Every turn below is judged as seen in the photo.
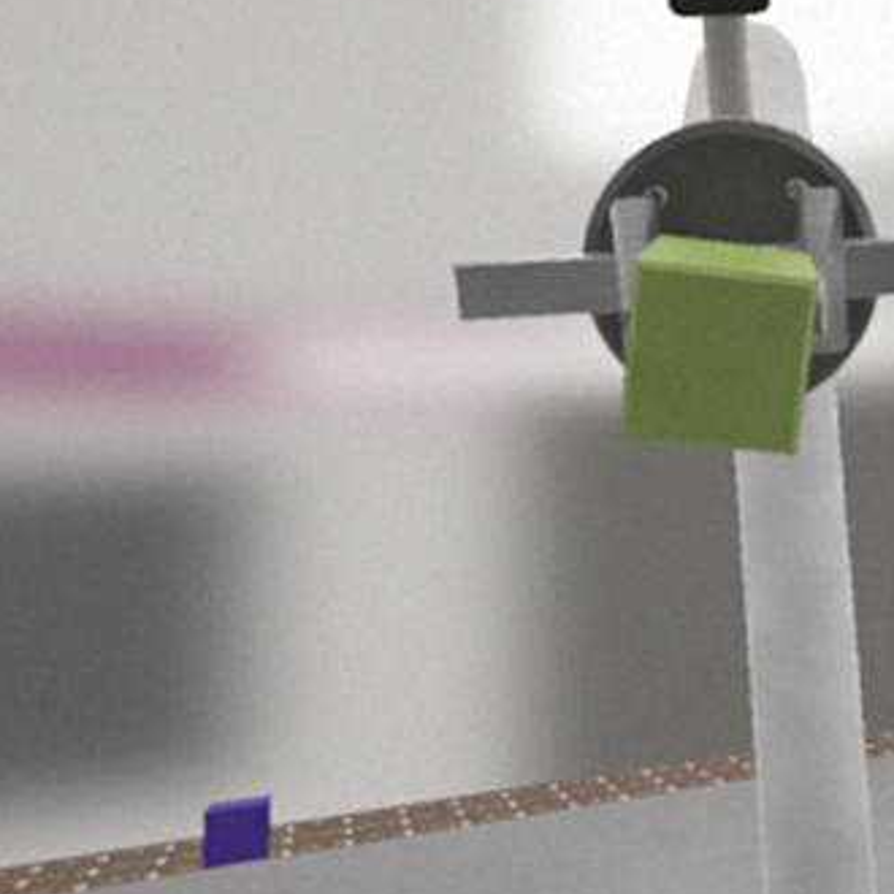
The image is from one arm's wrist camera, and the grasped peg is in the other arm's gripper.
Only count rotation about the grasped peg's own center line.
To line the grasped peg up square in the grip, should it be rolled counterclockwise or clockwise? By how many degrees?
10.1° counterclockwise
